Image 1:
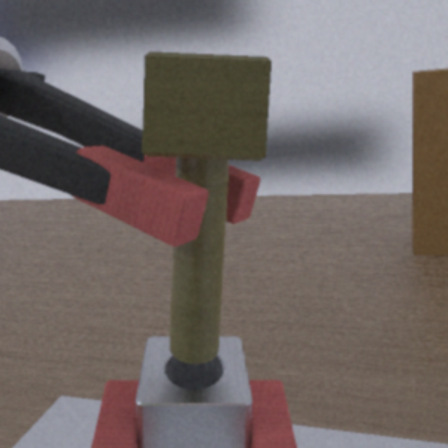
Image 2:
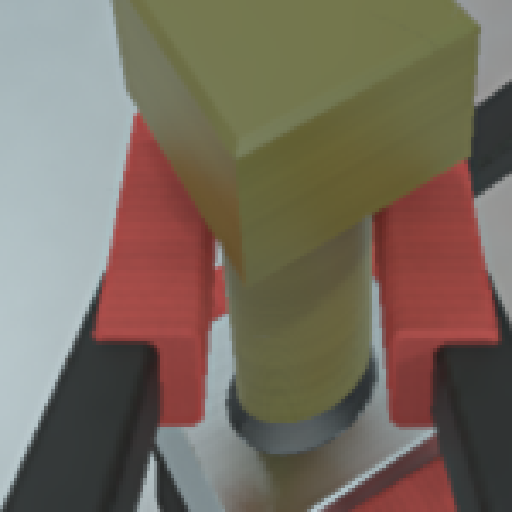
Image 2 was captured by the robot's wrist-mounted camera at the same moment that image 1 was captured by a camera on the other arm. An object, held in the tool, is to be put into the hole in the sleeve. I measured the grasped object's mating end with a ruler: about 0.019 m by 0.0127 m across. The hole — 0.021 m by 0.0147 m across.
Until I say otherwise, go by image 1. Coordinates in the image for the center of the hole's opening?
(194, 366)

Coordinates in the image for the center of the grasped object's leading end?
(194, 346)

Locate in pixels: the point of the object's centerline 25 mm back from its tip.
(198, 251)

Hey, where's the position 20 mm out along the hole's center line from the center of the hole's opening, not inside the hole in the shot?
(194, 293)

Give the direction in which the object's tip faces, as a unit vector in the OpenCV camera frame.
[-0.04, 0.98, 0.17]

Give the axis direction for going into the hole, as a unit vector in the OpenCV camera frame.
[0.00, 0.97, 0.23]

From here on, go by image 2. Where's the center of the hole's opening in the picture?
(303, 383)

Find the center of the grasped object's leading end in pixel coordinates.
(304, 363)

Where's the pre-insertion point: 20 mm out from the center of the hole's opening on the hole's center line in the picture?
(311, 302)

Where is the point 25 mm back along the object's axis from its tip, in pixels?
(299, 254)

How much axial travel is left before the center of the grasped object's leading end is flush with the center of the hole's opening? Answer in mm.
5.3 mm

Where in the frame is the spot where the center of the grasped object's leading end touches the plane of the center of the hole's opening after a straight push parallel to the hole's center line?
(302, 384)

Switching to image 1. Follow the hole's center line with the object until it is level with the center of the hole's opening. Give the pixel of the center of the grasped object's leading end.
(194, 365)

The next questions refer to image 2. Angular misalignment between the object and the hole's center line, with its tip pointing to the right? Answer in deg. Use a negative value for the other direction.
4

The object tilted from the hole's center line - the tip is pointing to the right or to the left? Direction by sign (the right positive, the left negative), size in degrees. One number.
4

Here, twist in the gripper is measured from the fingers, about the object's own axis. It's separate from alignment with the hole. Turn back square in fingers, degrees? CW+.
+32°

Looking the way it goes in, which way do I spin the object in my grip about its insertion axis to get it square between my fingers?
Clockwise
